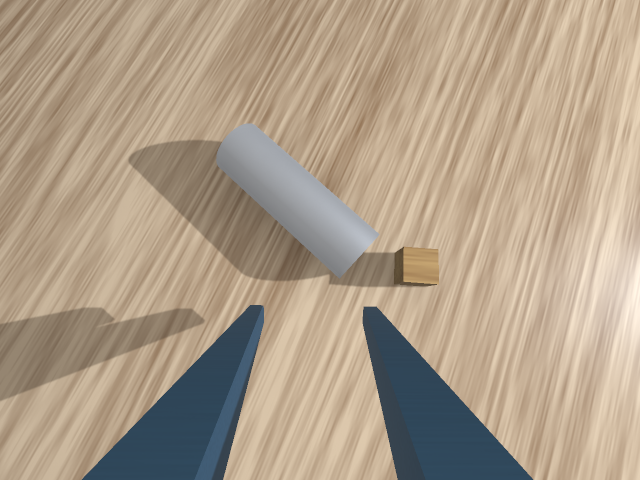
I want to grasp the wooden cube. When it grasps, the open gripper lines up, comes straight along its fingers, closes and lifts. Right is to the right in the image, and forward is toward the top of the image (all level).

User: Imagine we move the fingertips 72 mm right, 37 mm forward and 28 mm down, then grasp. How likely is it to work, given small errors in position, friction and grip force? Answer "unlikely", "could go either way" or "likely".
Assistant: could go either way

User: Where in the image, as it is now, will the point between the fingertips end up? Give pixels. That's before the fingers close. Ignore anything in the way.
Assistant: (423, 253)

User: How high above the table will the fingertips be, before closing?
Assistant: 25 mm
